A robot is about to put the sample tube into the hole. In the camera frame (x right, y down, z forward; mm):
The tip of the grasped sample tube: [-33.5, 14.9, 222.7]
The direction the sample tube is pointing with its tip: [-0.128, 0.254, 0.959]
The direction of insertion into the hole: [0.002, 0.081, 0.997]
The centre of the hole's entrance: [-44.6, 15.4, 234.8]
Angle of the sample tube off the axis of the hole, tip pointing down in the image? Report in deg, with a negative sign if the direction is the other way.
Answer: 10
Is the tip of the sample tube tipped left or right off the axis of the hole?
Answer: left
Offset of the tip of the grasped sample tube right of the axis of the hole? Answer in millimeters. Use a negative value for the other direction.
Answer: 11.1
